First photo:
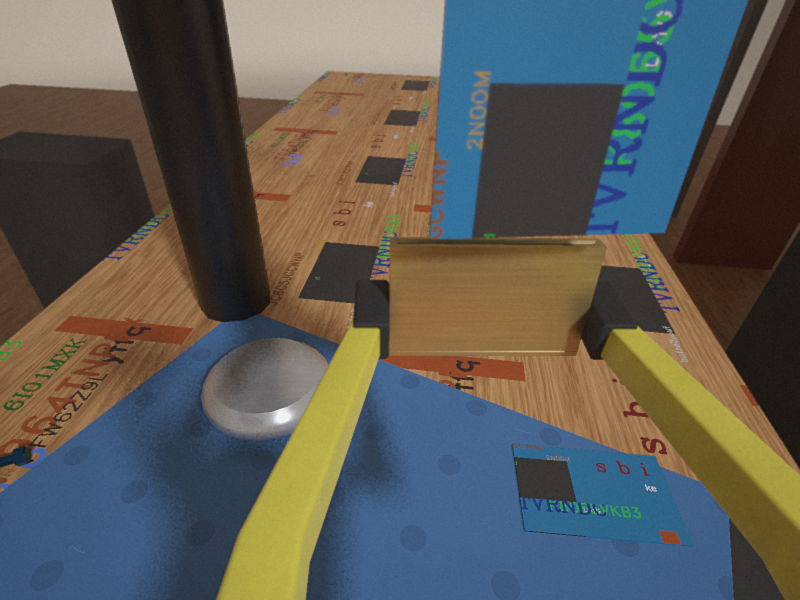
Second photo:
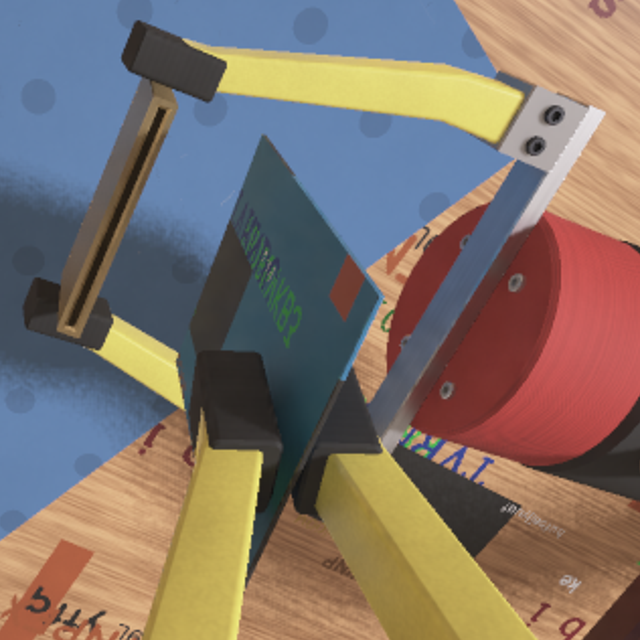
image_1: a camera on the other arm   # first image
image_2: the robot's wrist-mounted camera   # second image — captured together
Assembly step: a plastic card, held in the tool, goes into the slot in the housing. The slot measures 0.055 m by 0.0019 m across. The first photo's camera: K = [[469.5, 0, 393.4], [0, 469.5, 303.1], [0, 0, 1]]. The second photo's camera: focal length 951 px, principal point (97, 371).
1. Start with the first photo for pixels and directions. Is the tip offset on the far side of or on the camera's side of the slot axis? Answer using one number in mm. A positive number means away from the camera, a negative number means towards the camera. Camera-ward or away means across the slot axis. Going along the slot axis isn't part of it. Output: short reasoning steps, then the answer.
The first photo: tip at (549, 235), slot at (497, 242)
The second photo: tip at (218, 254), slot at (114, 224)
Let g be the gap along the axis, d the offset away from the first photo's camera, and s the offset to the right in the first photo
s ≈ 12.0 mm
In the first photo it looks 2.7 mm out along the axis: 0.92 g + 0.4 d - 0.02 s = 2.7
In the second photo it looks 7.6 mm out along the axis: 0.31 g - 0.65 d - 0.7 s = 7.6
Solving: g = 11.5 mm, d = -19.1 mm
Answer: -19.1

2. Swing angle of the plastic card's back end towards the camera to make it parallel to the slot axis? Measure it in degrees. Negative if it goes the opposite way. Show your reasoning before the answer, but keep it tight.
If it were straight, the plastic card would be seen about 68° from end-on
It's seen about 67° from end-on
Its back end leans 68 - 67 = 1° towards the camera, so its tip points away from the camera
Answer: -1

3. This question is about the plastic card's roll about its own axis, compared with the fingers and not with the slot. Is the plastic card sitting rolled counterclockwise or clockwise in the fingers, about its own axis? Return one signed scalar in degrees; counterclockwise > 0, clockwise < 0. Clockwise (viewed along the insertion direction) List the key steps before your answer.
Across its tip, its midline runs from (435, 238) to (657, 232)
Square in the fingers, that would run from (445, 252) to (639, 221)
So it's rolled about 14° clockwise
Answer: -14

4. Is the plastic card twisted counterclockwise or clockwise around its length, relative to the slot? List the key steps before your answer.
Across its tip, its midline runs from (435, 238) to (657, 232)
Matched to the slot, that would run from (434, 234) to (662, 236)
So it's rolled about 5° counterclockwise
Answer: Counterclockwise
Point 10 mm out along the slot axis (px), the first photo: (502, 207)
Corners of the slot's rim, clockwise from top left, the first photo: (399, 239), (593, 241), (595, 244), (399, 242)
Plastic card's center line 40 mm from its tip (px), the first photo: (594, 27)
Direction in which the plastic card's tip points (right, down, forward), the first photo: [-0.02, 0.84, 0.54]
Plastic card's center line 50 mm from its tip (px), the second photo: (255, 355)
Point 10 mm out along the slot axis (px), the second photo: (114, 238)
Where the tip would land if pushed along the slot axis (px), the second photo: (212, 236)
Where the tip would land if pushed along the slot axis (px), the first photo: (539, 281)
